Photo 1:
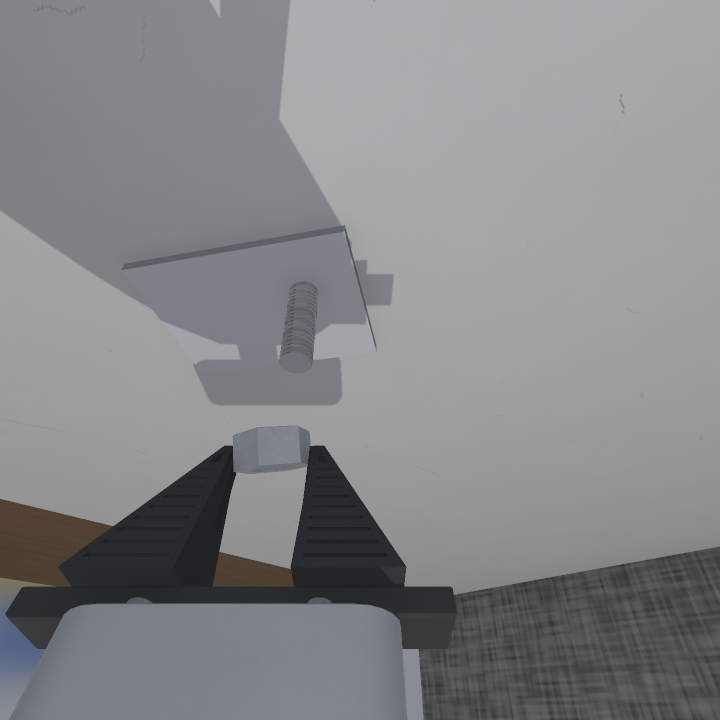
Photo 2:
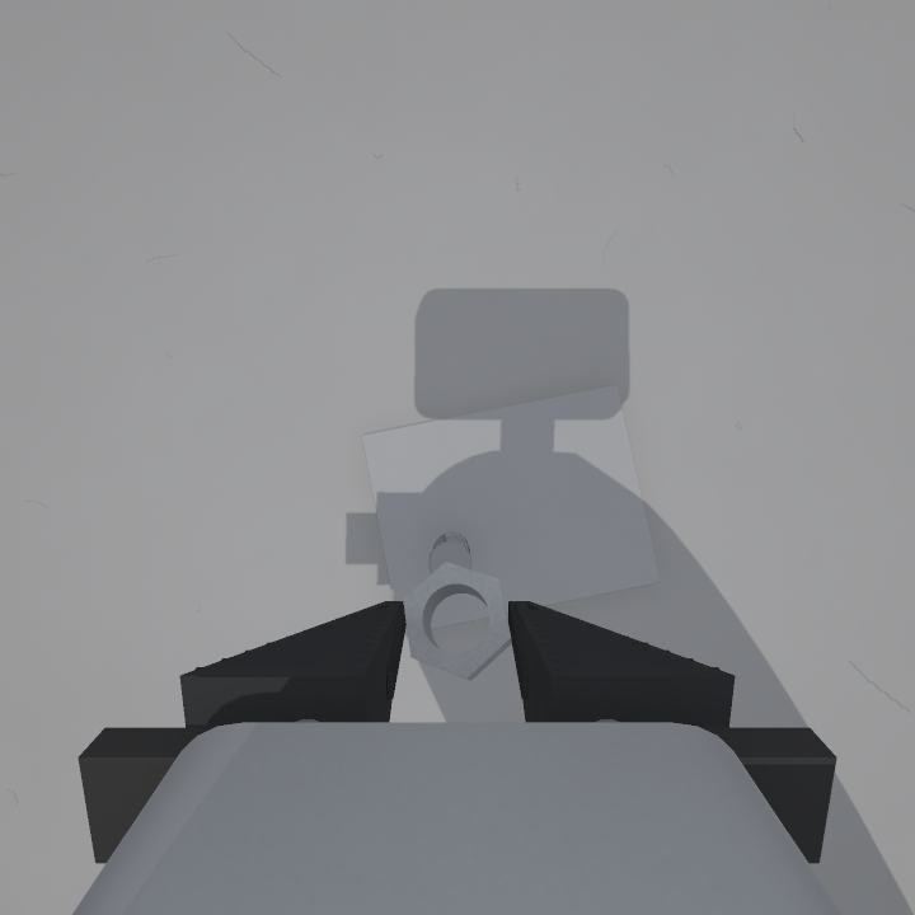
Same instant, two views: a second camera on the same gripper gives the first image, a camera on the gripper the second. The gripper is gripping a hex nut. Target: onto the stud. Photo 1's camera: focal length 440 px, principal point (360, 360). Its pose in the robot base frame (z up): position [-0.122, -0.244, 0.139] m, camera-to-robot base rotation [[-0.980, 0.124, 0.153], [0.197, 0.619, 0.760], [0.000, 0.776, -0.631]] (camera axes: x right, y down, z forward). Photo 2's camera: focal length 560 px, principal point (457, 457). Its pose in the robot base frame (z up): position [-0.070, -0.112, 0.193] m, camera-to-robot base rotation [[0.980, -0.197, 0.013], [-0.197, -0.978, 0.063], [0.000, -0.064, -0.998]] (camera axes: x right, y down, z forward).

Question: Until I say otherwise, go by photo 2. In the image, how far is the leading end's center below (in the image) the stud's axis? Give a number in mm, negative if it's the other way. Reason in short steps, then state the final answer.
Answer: Leading end at (461, 624), stud at (450, 563)
Gap along the axis ≈ 32.5 mm
Pushed straight on, it lands at (460, 596)
Its miss has a component of 33.1 px down in the image
Scale that way ≈ 3.8 px/mm
Offset = 33.1 / 3.8 = 8.7 mm
Final answer: 8.7
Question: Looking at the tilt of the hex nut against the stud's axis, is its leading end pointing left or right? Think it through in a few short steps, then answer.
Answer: Leading end at (461, 624)
10 mm back along its center line: (455, 617)
If it were straight, that would be at (461, 636)
The difference has a component of 6.1 px left
At about 5.23 px/mm, that's 6.1 / 5.23 = 1.2 mm
Its back end leans asin(1.2 / 10) = 7° that way, so its leading end points right
Final answer: right
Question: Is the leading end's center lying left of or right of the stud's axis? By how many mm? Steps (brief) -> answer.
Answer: Leading end at (461, 624), stud at (450, 563)
Gap along the axis ≈ 32.5 mm
Pushed straight on, it lands at (460, 596)
Its miss has a component of 10.5 px right
Scale that way ≈ 3.75 px/mm
Offset = 10.5 / 3.75 = 2.8 mm
Final answer: right, 2.8 mm
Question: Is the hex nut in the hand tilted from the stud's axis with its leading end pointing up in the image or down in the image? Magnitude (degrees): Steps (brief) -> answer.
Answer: Leading end at (461, 624)
10 mm back along its center line: (455, 617)
If it were straight, that would be at (461, 636)
The difference has a component of 18.3 px up in the image
At about 5.32 px/mm, that's 18.3 / 5.32 = 3.4 mm
Its back end leans asin(3.4 / 10) = 20° that way, so its leading end points down in the image
Final answer: down, 20°
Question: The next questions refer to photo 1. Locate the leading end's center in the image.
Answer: (272, 432)
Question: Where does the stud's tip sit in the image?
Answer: (295, 364)
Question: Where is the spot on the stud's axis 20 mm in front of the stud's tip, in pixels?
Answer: (289, 412)
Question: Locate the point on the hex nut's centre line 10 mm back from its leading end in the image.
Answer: (274, 467)
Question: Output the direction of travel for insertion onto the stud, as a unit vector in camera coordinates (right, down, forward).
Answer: [0.00, -0.78, 0.63]
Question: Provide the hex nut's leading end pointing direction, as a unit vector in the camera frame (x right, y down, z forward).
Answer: [-0.12, -0.94, 0.32]
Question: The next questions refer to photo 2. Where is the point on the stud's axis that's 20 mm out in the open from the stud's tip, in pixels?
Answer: (449, 573)
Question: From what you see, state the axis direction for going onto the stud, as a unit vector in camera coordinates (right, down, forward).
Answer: [0.00, 0.06, 1.00]
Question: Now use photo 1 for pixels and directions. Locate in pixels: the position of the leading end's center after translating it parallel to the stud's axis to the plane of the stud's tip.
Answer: (284, 348)
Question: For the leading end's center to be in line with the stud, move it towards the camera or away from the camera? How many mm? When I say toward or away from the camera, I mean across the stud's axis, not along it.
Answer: away, 8.0 mm
